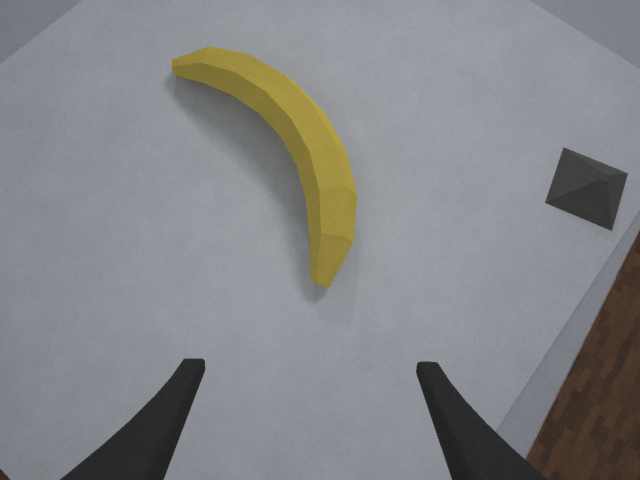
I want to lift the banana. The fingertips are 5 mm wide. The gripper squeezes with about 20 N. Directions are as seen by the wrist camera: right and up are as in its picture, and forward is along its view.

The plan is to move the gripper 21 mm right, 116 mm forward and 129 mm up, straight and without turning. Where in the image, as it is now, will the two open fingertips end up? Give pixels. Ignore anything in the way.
(298, 78) and (403, 81)

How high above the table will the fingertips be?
47 mm

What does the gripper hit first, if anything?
Nothing
